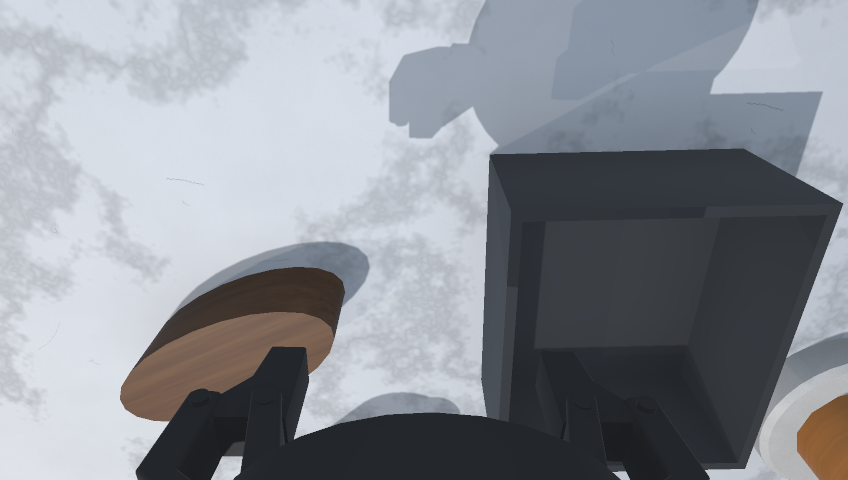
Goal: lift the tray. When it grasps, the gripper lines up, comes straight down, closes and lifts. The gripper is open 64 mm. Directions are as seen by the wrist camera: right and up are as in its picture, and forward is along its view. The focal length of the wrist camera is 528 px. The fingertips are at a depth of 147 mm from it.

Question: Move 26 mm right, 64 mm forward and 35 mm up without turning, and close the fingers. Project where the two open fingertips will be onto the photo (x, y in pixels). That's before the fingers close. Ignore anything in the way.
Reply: (409, 238) and (569, 242)

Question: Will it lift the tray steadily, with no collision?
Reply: Yes

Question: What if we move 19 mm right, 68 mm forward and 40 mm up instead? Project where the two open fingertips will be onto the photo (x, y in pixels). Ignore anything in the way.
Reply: (391, 227) and (548, 231)
